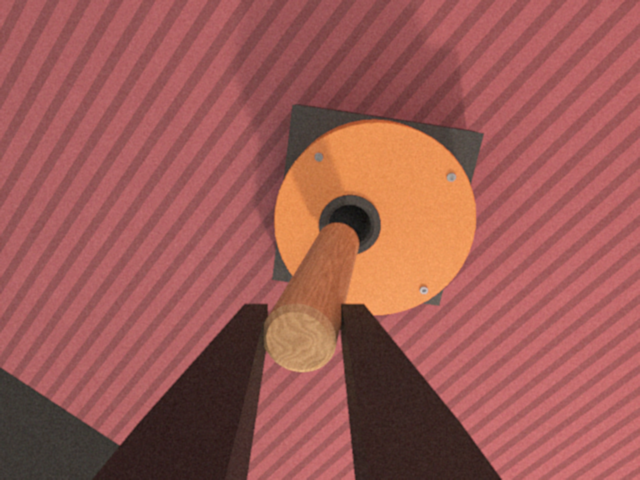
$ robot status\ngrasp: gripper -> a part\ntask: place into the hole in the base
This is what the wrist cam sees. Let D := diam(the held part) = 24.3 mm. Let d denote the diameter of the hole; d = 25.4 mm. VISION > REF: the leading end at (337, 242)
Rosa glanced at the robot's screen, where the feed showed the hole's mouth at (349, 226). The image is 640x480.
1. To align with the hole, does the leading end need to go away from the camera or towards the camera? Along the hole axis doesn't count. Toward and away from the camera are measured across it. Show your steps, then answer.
Leading end at (337, 242), hole at (349, 226)
Gap along the axis ≈ 12.3 mm
Pushed straight in, it lands at (338, 236)
Its miss has a component of 10.5 px away from the camera
Scale that way ≈ 1.59 px/mm
Offset = 10.5 / 1.59 = 6.6 mm
=> towards
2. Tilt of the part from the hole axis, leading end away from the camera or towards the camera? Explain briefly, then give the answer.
If it were straight, the part would be seen about 19° from end-on
It's seen about 17° from end-on
Its rear end leans 19 - 17 = 2° towards the camera, so its leading end points away from the camera
=> away
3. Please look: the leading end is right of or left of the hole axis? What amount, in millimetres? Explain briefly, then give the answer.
Leading end at (337, 242), hole at (349, 226)
Gap along the axis ≈ 12.3 mm
Pushed straight in, it lands at (338, 236)
Its miss has a component of 11.1 px left
Scale that way ≈ 1.67 px/mm
Offset = 11.1 / 1.67 = 6.6 mm
=> 6.6 mm left
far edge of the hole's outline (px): (349, 246)
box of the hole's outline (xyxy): [328, 205, 371, 246]
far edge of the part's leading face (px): (337, 259)
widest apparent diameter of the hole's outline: 43 px
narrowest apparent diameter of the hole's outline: 41 px
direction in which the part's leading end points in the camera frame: [0.15, -0.27, 0.95]
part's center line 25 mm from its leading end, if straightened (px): (336, 258)
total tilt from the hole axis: 6 deg
